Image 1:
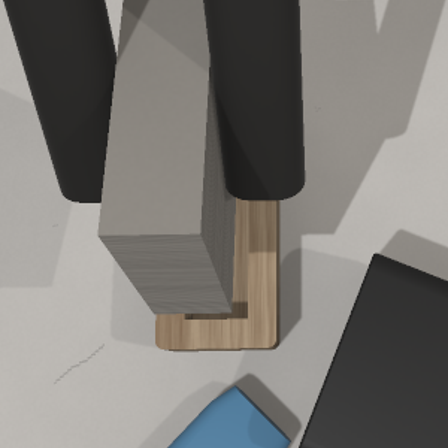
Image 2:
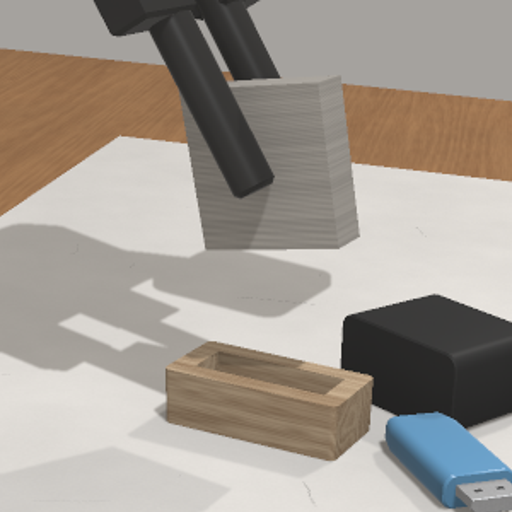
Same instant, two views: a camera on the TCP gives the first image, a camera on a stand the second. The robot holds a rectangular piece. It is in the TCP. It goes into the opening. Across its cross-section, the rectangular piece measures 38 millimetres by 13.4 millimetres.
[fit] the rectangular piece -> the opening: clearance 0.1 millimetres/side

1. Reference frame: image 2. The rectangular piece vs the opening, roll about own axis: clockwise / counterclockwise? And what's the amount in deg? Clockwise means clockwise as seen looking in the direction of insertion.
0.0°
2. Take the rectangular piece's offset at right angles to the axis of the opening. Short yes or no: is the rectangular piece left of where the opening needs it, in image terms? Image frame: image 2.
No
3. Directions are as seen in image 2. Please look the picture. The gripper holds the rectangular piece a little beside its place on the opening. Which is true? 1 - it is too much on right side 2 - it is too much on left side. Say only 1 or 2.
1
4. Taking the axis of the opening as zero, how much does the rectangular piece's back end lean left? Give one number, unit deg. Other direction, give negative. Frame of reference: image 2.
10.0
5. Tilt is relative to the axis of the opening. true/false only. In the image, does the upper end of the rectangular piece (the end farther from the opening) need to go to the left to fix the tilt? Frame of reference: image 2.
false
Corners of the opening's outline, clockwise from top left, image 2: [195, 365], [219, 351], [345, 379], [324, 395]
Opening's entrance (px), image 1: [217, 232]
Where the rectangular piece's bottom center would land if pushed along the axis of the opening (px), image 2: [278, 373]
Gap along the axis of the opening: 35.4 mm
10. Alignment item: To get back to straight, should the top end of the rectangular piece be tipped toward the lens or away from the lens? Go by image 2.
The top end should be tipped 4.6° toward the lens.
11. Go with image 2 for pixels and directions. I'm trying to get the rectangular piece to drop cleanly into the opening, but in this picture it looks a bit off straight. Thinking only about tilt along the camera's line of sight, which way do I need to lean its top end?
Toward the camera
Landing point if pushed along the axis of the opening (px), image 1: [221, 241]
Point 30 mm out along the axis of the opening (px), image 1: [198, 206]
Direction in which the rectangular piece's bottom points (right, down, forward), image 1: [-0.01, 0.43, 0.90]
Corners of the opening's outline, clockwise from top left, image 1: [189, 149], [249, 149], [247, 318], [184, 319]
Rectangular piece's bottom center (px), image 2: [282, 243]
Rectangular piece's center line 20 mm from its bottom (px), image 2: [271, 163]
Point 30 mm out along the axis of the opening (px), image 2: [273, 263]
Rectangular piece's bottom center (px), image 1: [198, 211]
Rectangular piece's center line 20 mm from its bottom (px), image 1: [181, 165]
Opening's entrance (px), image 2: [270, 372]
